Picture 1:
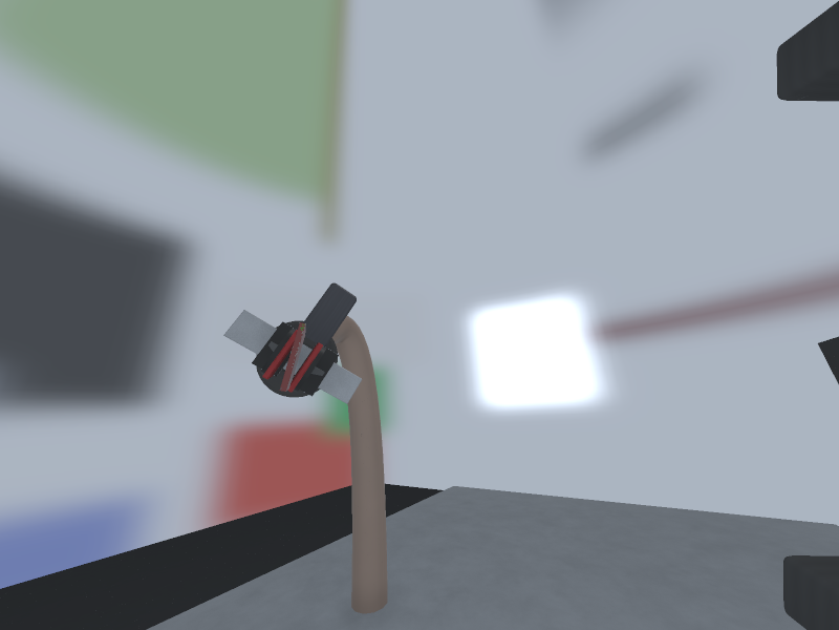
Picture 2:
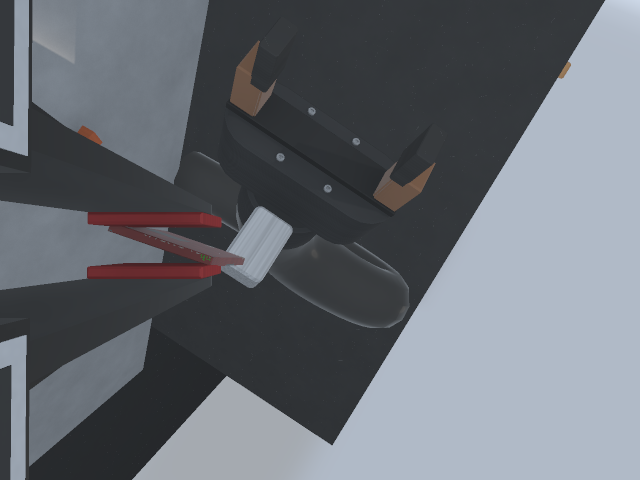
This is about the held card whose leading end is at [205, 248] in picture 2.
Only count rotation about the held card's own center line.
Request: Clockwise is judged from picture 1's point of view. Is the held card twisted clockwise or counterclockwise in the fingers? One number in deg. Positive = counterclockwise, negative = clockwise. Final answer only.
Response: 19
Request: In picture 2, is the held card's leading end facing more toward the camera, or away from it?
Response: Away
